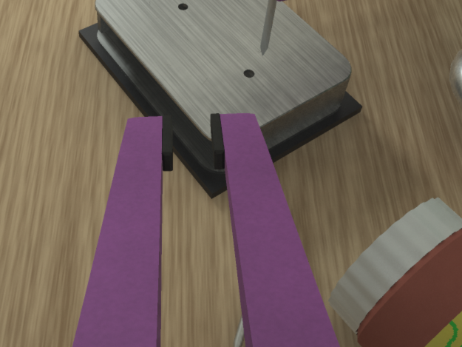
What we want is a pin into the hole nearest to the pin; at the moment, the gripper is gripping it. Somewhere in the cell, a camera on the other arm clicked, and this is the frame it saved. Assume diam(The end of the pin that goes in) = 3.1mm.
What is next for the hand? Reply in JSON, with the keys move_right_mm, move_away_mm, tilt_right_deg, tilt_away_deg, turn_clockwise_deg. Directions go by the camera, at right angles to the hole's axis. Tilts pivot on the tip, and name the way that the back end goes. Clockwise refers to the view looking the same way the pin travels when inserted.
{"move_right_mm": -3.9, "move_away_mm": -3.0, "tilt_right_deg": 0, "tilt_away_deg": 0, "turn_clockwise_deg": 0}
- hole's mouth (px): x=249, y=73
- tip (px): x=262, y=55
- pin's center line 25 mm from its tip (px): x=271, y=7
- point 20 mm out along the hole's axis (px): x=255, y=37
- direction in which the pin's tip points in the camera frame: [-0.03, 0.66, 0.75]
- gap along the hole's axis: 8.4 mm
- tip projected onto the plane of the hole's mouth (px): x=259, y=69
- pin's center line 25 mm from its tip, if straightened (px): x=271, y=7
